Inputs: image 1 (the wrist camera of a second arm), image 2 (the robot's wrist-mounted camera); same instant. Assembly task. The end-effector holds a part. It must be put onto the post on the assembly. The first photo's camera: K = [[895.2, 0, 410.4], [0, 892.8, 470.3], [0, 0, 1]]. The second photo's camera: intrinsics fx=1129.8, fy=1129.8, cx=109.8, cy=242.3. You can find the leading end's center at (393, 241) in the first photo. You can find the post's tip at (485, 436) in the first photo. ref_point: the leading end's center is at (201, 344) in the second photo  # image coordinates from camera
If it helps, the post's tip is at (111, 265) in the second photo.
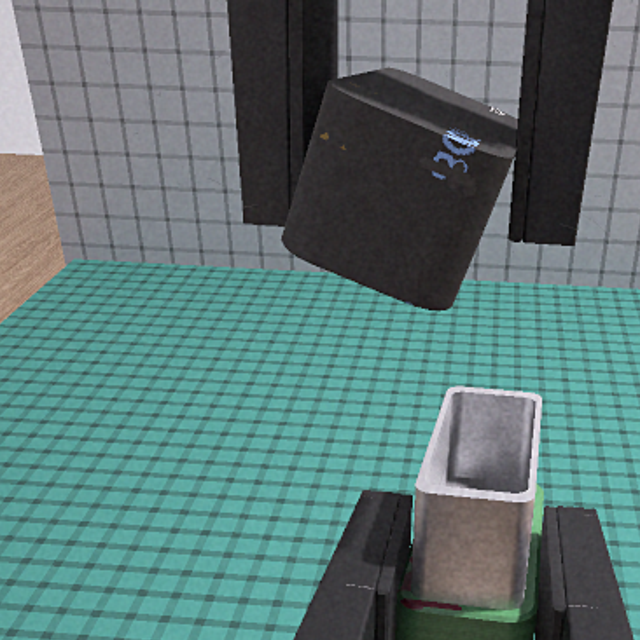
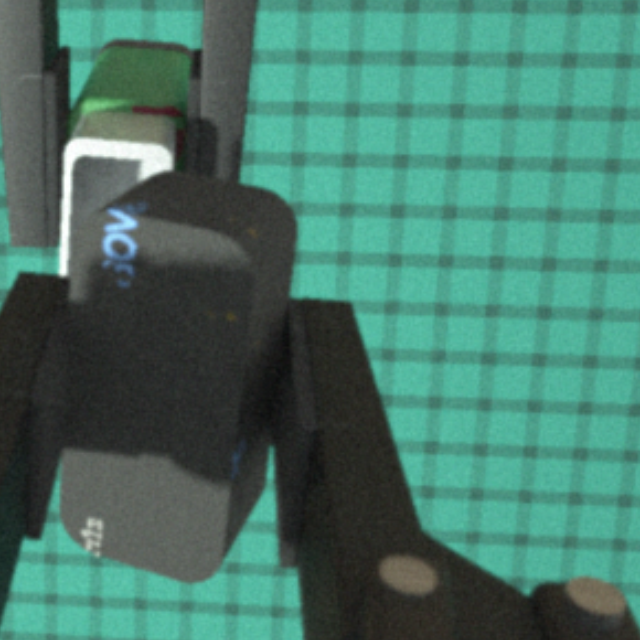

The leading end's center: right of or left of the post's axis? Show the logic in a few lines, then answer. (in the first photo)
Leading end at (393, 241), post at (485, 436)
Gap along the axis ≈ 29.7 mm
Pushed straight on, it lands at (388, 432)
Its miss has a component of 97.6 px left
Scale that way ≈ 6.37 px/mm
Offset = 97.6 / 6.37 = 15.3 mm
Answer: Left
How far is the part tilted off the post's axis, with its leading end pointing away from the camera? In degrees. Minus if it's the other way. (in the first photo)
2
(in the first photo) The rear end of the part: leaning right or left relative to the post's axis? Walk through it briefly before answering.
Leading end at (393, 241)
10 mm back along its center line: (417, 173)
If it were straight, that would be at (395, 168)
The difference has a component of 23.0 px right
At about 7.28 px/mm, that's 23.0 / 7.28 = 3.2 mm
Its rear end leans asin(3.2 / 10) = 19° that way, so its leading end points left
Answer: Right
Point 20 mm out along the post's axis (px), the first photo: (495, 312)
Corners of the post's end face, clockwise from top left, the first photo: (448, 385), (542, 393), (534, 504), (412, 491)
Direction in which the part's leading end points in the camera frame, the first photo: [-0.35, 0.81, 0.47]
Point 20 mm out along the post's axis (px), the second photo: (98, 317)
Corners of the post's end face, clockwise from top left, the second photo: (66, 137), (172, 146), (152, 384), (55, 374)
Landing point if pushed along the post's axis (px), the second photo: (205, 263)
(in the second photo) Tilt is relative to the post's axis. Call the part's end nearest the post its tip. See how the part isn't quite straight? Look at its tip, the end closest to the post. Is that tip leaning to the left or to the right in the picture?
Right
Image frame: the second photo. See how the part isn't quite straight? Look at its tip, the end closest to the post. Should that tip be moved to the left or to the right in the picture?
Left
